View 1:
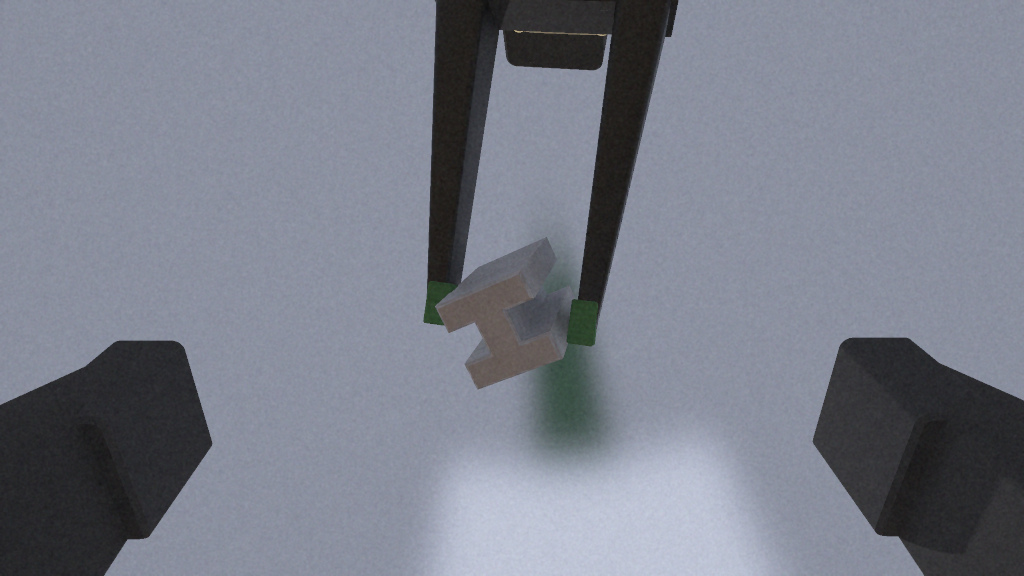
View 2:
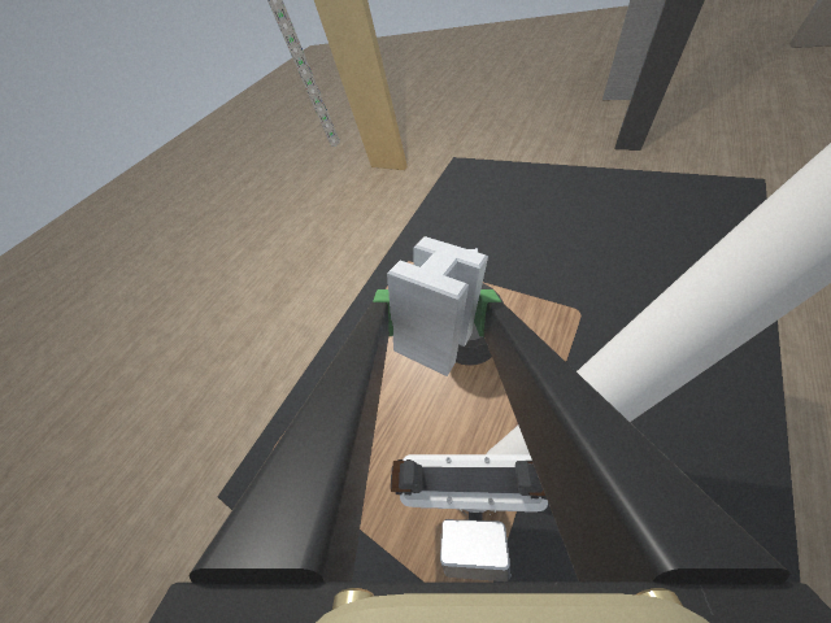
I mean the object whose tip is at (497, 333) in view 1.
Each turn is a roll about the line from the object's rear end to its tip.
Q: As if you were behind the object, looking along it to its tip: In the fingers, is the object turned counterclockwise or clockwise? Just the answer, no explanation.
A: clockwise
